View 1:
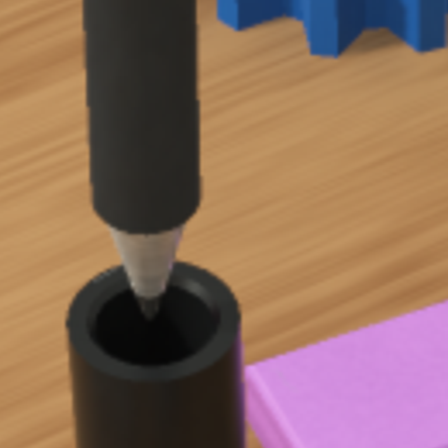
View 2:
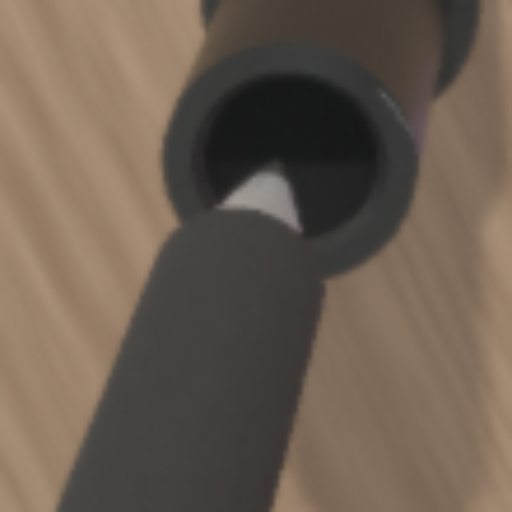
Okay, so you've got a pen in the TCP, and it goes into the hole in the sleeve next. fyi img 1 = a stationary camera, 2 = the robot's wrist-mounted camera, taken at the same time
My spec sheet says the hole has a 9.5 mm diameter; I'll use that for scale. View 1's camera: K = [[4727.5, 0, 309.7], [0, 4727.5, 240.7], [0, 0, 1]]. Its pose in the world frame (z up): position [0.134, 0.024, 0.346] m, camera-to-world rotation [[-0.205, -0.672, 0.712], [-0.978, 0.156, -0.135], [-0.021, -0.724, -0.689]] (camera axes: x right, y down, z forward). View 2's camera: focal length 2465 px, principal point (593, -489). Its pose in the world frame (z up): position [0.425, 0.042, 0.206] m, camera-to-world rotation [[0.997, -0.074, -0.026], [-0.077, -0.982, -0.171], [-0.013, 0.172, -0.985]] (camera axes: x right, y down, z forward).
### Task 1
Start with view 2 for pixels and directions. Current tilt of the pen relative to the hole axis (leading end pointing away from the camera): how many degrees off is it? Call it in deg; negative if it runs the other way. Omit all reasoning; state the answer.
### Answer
-1
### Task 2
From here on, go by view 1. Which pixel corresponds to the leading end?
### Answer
(150, 315)
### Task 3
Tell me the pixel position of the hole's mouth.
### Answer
(153, 319)
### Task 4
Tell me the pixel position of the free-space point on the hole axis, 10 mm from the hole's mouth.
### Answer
(147, 228)
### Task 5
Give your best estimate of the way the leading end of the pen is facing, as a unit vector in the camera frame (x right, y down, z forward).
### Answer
[0.00, 0.72, 0.69]
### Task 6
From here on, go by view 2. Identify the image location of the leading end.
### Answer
(276, 168)
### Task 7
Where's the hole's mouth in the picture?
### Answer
(289, 164)
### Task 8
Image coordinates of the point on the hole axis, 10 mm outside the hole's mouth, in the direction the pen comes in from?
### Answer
(263, 250)
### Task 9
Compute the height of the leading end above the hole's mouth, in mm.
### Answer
1.1
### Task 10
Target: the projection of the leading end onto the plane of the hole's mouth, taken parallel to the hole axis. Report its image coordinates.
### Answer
(278, 159)
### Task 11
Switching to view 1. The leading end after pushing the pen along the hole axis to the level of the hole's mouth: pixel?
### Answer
(150, 324)
